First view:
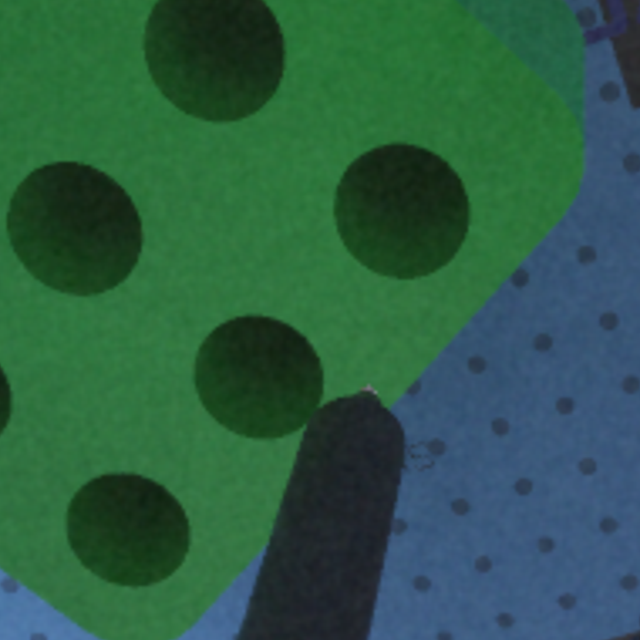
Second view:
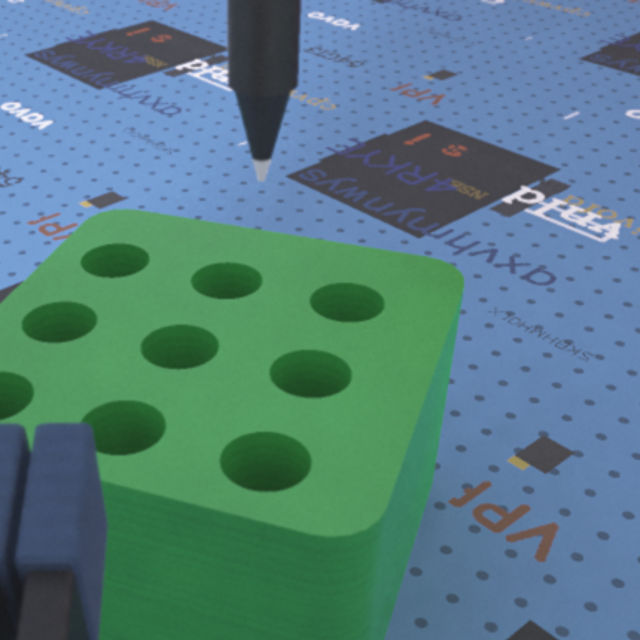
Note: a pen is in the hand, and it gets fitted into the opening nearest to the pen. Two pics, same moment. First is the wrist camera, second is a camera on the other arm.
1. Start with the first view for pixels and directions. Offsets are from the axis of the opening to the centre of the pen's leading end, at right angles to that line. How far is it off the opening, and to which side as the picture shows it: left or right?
1.3 mm to the right
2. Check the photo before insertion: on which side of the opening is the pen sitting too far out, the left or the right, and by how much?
The right, 1.3 mm
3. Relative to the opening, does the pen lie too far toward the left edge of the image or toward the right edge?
It lies too far toward the right edge.
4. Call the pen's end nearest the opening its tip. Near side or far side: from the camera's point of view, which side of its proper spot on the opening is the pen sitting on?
Far side
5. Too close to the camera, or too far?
Too far.
